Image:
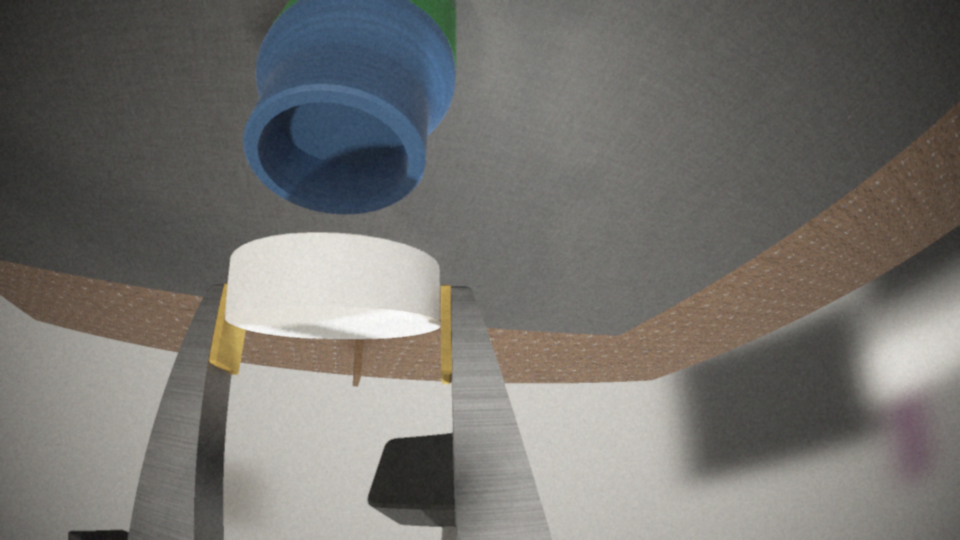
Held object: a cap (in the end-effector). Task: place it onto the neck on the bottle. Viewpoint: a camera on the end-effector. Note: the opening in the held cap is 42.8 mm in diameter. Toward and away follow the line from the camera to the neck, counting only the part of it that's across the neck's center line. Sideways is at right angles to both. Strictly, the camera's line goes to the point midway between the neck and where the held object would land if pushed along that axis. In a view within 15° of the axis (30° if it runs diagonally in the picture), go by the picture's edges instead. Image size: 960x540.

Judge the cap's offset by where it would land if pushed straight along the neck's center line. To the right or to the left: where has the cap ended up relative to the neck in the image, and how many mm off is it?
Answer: To the right, 5.2 mm
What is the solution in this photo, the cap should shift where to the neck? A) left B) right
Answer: A
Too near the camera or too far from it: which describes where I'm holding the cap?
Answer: Too far from it.
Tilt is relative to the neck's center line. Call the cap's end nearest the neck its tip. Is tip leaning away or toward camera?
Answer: toward
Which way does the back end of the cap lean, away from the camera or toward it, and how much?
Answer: Away from the camera, 10 degrees.
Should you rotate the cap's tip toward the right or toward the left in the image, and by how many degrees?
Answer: Toward the right, 6°
